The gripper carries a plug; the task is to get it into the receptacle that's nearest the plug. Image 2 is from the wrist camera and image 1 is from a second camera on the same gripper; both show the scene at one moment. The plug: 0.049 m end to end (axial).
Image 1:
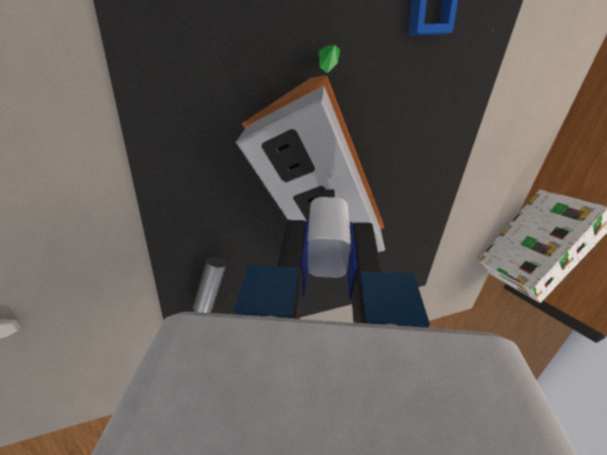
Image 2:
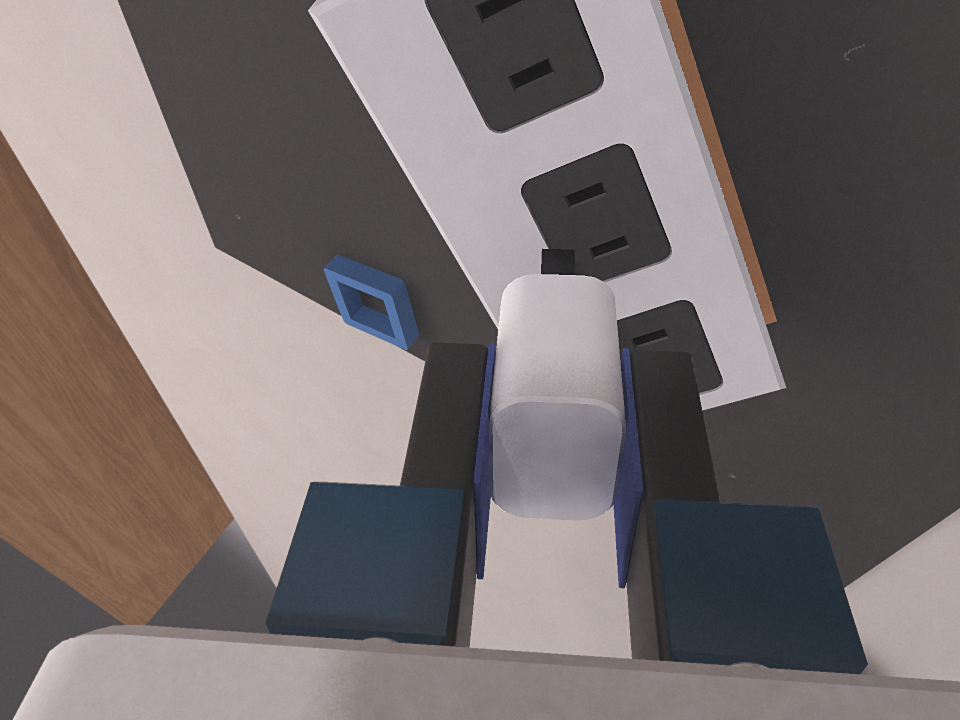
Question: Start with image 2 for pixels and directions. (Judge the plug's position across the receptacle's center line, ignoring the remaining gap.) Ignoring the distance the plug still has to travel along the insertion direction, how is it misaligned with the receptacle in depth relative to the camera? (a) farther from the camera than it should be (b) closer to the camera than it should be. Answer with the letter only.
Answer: a
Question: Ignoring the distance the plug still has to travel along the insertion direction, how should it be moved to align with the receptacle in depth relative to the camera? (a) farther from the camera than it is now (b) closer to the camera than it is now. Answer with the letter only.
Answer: b
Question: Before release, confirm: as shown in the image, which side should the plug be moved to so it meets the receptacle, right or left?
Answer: Right
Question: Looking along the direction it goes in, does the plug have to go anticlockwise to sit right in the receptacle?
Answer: Yes
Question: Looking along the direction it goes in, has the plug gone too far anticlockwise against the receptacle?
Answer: No
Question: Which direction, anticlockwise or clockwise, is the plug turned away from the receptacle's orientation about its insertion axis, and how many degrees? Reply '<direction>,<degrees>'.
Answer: clockwise,25
